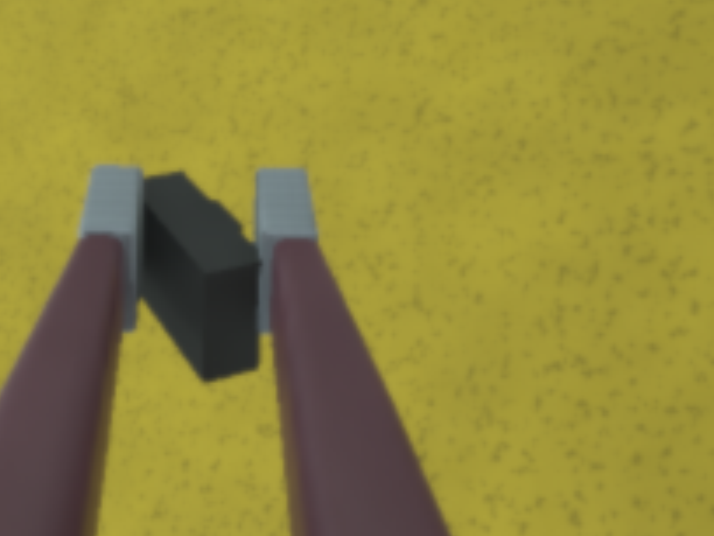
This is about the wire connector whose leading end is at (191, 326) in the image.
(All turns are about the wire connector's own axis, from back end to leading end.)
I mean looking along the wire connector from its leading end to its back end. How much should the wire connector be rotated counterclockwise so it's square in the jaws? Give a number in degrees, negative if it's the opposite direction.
+24

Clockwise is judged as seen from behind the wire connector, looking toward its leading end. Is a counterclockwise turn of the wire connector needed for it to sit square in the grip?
No

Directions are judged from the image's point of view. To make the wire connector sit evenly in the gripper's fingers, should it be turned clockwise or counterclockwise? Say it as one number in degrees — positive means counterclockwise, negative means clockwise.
-24

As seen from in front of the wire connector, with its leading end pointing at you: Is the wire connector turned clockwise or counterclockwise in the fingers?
Clockwise
